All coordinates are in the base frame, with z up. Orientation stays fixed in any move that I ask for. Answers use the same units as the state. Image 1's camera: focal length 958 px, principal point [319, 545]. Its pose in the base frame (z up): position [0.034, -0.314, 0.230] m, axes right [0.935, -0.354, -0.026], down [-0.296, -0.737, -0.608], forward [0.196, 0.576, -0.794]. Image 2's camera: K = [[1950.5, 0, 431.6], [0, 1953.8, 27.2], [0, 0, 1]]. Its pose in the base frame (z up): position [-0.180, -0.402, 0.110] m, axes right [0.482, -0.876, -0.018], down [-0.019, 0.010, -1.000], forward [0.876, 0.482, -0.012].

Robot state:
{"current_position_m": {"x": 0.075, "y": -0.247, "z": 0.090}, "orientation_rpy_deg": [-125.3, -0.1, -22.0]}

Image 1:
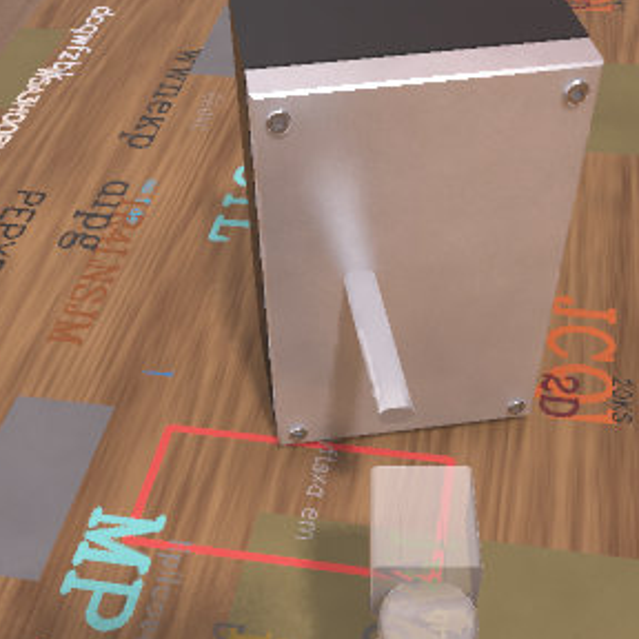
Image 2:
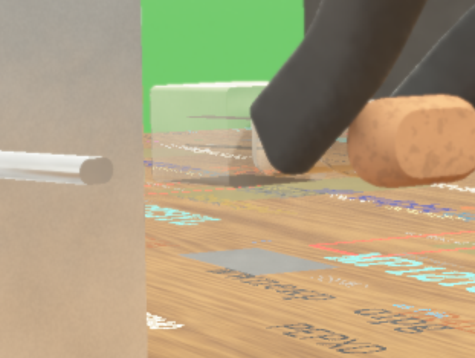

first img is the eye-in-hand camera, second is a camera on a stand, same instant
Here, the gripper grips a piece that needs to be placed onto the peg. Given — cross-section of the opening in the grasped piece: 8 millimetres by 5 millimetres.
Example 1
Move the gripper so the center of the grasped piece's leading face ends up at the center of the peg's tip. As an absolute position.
{"x": 0.083, "y": -0.219, "z": 0.082}
